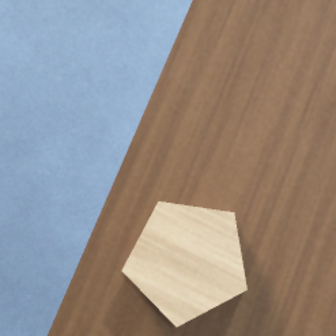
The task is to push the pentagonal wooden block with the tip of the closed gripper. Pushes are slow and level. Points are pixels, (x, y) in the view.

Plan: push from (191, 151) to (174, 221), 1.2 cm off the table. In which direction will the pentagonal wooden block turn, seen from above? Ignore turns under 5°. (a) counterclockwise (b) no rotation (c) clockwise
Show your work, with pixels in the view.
In the view, it goes mostly down.
The center of mass is at (189, 260).
The push's line passes left of the center of mass.
Pushing down, left of the center of mass, turns it counterclockwise.
Answer: a
